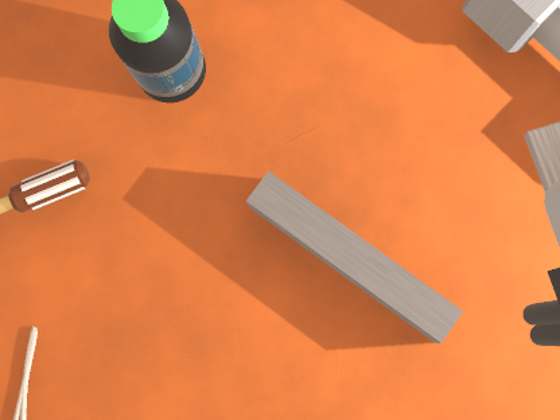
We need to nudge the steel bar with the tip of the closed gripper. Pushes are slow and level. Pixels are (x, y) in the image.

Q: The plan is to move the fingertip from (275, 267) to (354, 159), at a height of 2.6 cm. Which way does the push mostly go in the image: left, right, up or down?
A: up

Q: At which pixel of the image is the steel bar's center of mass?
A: (352, 257)

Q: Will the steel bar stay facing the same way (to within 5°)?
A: No.
